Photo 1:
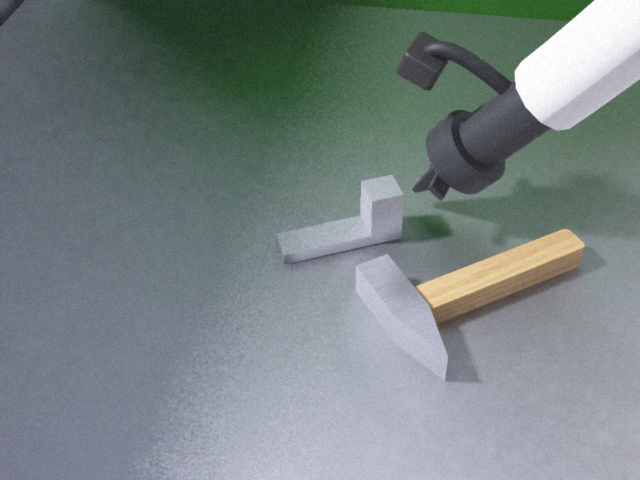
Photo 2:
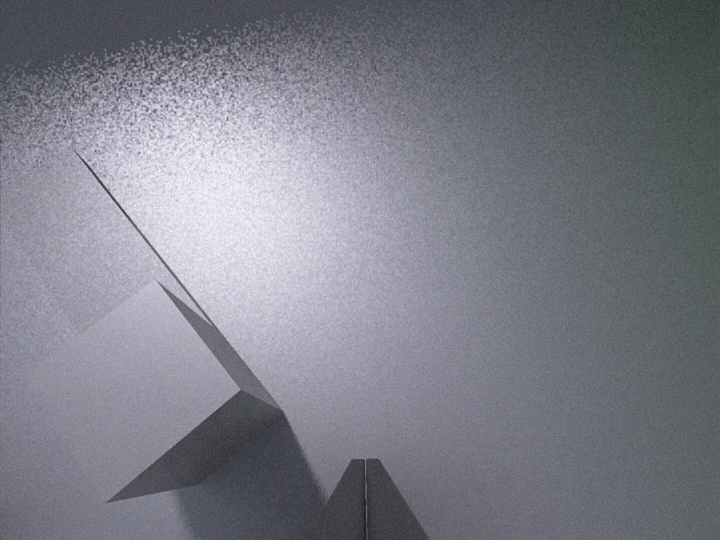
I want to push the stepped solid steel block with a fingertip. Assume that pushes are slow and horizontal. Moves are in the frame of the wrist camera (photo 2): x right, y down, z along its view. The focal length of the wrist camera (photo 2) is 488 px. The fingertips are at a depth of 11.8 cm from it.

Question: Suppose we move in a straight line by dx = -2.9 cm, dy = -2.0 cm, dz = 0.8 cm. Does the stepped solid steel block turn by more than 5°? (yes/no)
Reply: no
